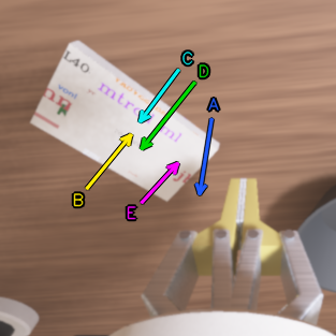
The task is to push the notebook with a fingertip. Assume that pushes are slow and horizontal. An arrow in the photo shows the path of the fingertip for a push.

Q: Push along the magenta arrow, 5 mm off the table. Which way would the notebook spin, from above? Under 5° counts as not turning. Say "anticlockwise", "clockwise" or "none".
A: anticlockwise
